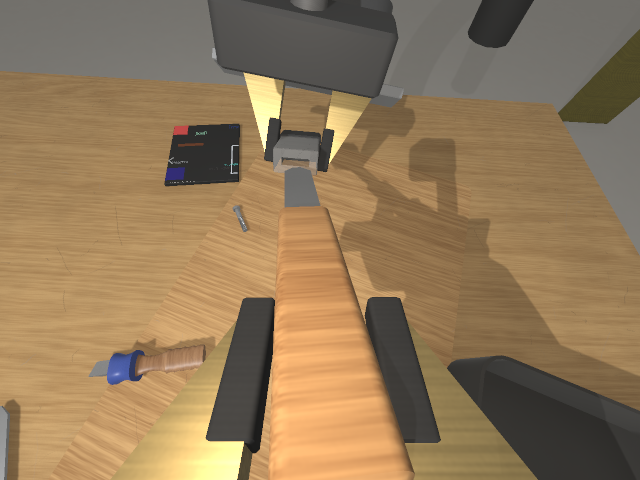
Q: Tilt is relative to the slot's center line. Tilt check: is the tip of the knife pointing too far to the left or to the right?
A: left
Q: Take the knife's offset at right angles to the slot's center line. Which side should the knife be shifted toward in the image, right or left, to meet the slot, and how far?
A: Left, 1.8 mm
